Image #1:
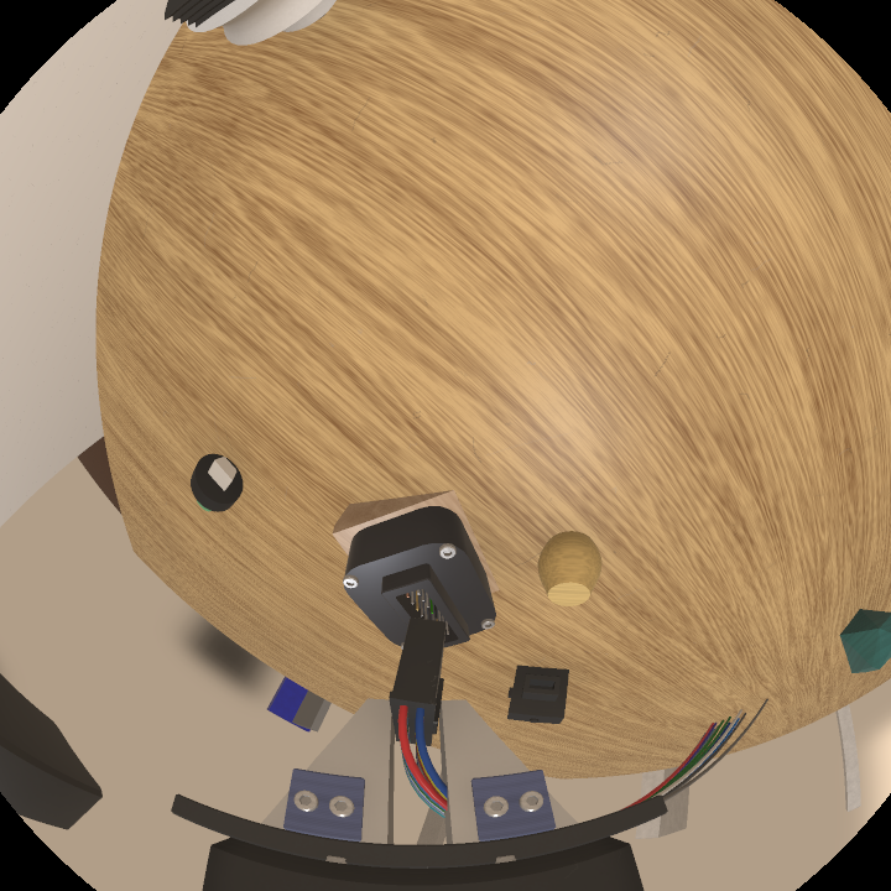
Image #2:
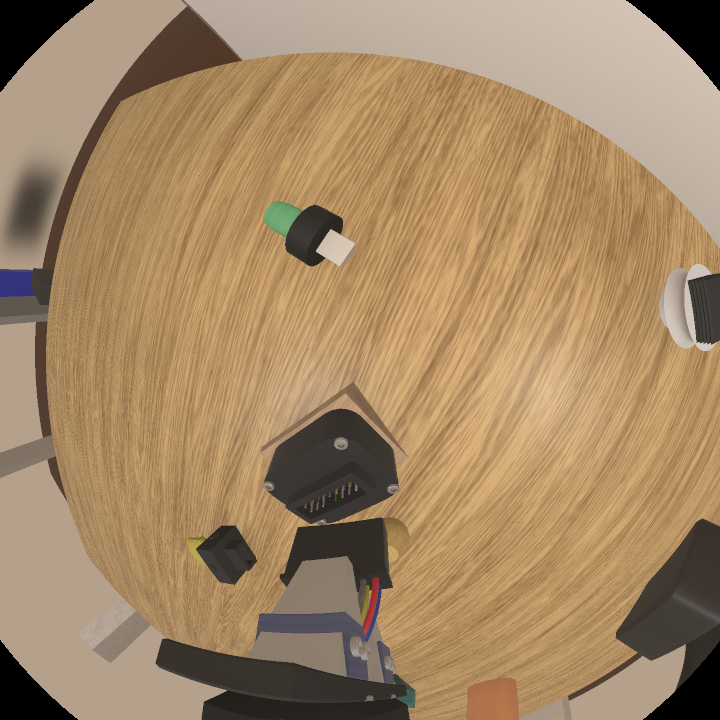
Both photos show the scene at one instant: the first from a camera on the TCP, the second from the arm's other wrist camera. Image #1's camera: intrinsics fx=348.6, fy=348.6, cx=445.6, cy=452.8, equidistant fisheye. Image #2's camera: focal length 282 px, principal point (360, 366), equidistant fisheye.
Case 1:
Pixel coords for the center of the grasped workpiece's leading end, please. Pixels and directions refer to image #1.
(426, 651)
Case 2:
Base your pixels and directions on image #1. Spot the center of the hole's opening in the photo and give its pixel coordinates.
(429, 620)
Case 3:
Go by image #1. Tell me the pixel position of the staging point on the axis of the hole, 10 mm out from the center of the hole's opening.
(431, 641)
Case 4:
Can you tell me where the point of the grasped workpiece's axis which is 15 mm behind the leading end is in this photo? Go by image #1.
(419, 689)
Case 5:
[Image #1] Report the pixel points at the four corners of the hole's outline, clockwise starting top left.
(394, 596), (423, 588), (459, 639), (434, 646)
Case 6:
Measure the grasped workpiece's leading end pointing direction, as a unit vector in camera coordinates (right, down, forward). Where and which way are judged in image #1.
[0.11, -0.42, 0.90]
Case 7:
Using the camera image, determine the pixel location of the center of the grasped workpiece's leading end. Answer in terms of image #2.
(341, 531)
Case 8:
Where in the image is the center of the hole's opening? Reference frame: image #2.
(329, 502)
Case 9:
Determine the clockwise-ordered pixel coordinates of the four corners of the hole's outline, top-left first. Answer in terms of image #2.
(294, 509), (351, 481), (367, 493), (310, 519)
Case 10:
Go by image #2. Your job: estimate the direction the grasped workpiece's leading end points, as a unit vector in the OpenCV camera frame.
[0.03, -0.24, 0.97]
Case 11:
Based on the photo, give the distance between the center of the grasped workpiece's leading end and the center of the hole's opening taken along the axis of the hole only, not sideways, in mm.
18.9
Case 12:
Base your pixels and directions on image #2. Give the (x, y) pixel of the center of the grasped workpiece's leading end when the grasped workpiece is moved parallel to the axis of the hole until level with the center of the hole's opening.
(343, 497)
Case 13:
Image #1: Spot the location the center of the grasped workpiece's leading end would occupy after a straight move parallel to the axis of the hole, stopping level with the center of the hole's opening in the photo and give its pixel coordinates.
(424, 608)
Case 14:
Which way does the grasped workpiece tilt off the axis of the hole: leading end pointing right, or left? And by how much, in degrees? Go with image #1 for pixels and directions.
11 deg right
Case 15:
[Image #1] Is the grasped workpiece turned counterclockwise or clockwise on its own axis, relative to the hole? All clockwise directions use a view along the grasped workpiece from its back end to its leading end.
Clockwise
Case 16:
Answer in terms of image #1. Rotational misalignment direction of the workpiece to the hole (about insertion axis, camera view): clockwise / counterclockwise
clockwise
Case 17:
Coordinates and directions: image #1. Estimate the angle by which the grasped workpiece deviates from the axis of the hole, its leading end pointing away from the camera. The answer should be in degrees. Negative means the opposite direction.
1
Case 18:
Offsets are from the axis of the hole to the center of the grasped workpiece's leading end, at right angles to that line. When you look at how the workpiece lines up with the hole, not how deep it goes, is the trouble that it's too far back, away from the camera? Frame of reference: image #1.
No
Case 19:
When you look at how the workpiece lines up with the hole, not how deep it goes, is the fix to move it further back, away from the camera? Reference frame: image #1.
Yes
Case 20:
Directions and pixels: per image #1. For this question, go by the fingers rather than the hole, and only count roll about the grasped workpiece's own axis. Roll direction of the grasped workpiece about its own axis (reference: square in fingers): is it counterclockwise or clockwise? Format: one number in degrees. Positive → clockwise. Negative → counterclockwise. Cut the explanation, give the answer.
0
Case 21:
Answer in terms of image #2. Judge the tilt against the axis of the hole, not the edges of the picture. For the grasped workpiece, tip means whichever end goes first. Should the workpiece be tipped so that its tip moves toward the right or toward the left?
Its tip should move toward the left.
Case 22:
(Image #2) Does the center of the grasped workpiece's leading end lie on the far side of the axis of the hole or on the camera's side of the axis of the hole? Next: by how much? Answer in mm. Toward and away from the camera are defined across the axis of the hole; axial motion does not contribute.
4.7 mm to the camera's side
